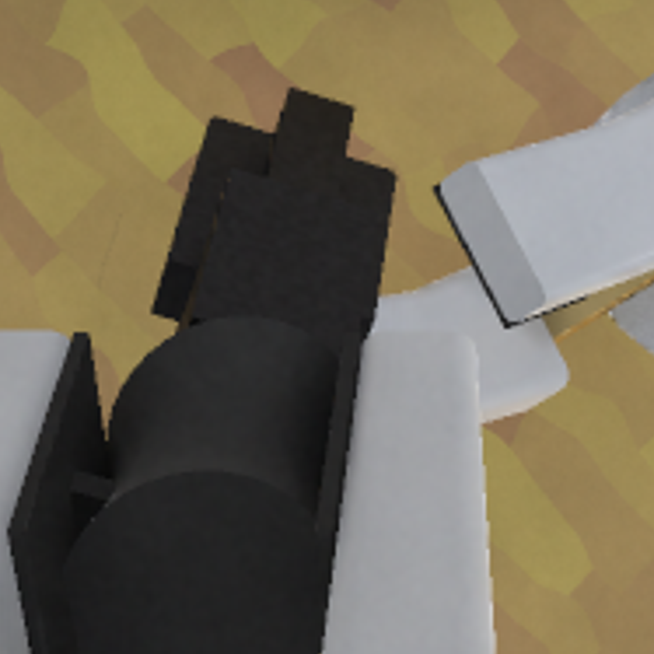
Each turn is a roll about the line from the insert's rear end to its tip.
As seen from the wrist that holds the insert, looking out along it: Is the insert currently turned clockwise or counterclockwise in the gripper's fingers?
Clockwise

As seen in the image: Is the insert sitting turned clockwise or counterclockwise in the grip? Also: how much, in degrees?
Clockwise, 20°

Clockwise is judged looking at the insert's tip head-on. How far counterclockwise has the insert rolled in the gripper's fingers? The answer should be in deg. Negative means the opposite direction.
20

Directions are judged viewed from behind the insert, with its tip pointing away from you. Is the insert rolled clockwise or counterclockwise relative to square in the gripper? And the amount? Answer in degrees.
Clockwise, 20°
